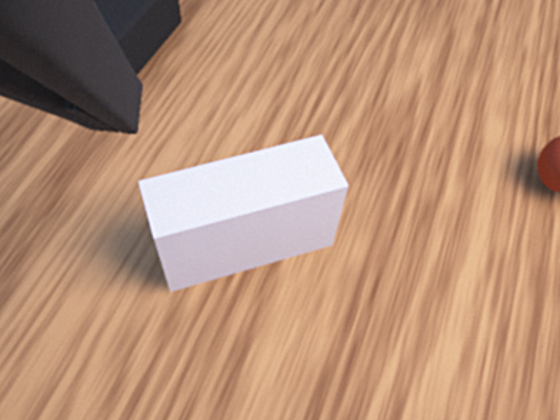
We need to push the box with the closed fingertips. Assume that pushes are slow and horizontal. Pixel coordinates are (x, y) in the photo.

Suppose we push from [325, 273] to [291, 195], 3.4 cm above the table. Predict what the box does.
It slides, and turns counterclockwise by about 25° (seen from above).

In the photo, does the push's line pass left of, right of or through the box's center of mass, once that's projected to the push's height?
Right of it

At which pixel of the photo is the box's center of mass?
[243, 215]

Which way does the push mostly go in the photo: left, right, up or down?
up
